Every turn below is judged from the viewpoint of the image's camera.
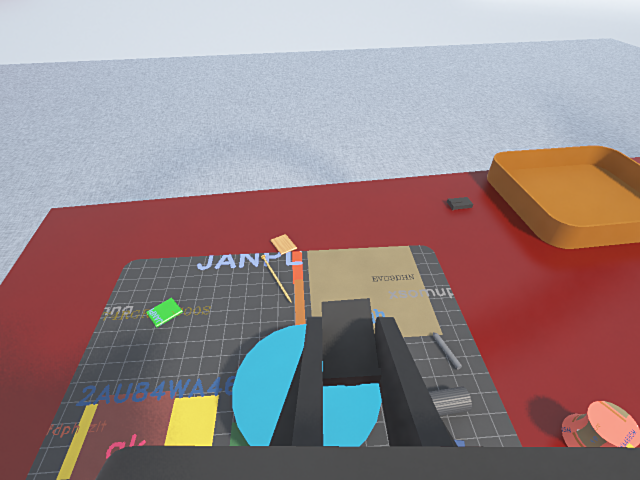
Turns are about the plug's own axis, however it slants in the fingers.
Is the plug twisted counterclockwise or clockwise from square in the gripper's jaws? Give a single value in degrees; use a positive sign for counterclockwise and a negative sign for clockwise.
7
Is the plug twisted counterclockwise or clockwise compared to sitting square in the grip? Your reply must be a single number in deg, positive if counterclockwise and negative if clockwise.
7
